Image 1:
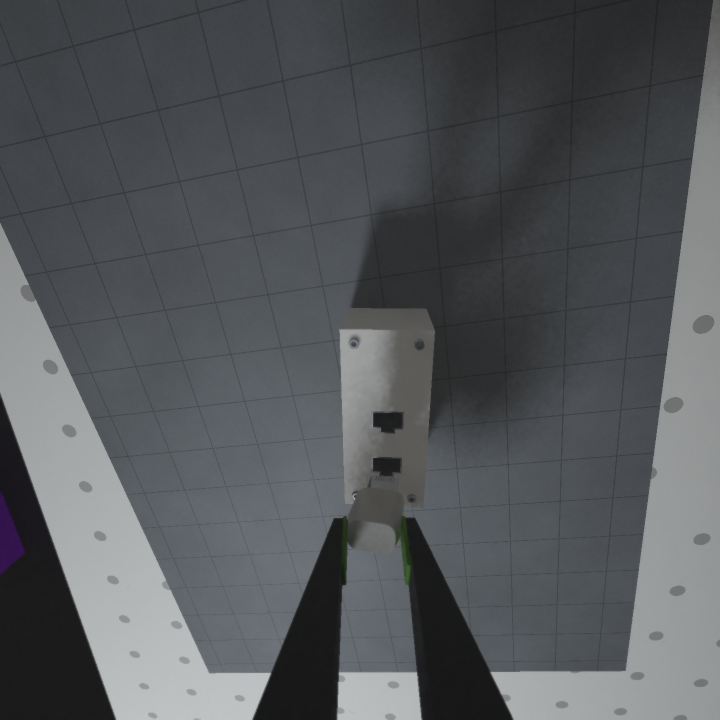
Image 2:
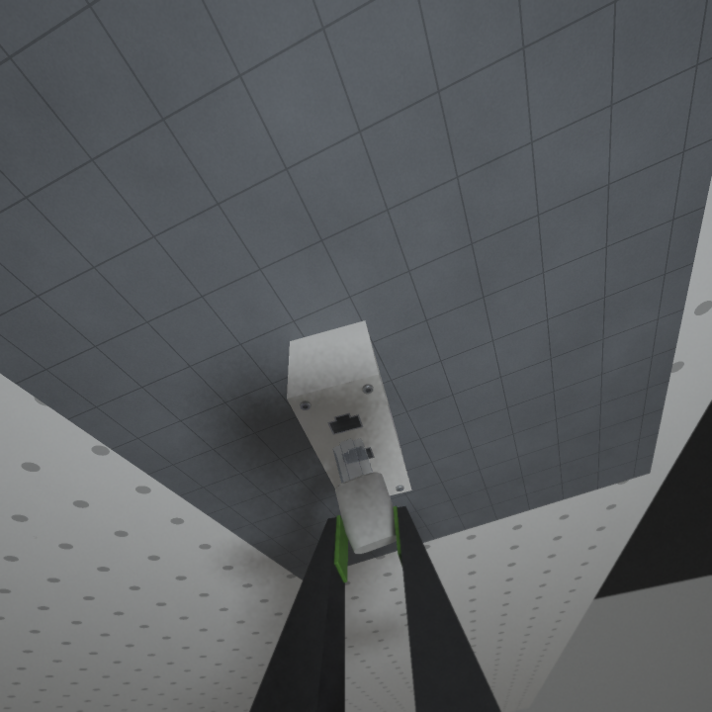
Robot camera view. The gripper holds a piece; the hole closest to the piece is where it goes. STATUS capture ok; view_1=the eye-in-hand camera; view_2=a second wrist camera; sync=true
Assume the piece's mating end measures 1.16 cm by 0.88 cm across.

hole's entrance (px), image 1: (386, 465)
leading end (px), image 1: (385, 484)
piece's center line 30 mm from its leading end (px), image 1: (373, 526)
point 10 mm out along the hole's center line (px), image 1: (386, 480)
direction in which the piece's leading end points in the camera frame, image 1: [0.19, -0.13, 0.97]
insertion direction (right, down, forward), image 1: [0.08, -0.35, 0.93]
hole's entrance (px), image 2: (345, 424)
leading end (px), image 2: (348, 446)
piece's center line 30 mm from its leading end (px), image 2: (371, 525)
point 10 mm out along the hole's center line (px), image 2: (348, 444)
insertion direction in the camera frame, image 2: [-0.11, -0.61, 0.78]
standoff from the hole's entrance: 12 mm
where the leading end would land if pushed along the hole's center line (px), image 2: (345, 423)
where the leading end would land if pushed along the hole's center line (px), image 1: (385, 466)

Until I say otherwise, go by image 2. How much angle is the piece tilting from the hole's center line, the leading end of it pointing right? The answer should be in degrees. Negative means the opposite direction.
-9

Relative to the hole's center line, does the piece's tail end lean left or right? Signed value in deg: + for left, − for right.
-9

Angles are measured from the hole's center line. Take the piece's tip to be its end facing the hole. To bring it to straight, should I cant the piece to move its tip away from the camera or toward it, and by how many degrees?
Tip away from the camera, 12°

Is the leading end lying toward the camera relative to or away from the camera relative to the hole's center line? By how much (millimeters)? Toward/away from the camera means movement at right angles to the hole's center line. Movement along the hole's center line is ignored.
toward, 1 mm

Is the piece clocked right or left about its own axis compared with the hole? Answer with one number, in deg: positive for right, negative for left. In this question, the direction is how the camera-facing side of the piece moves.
0
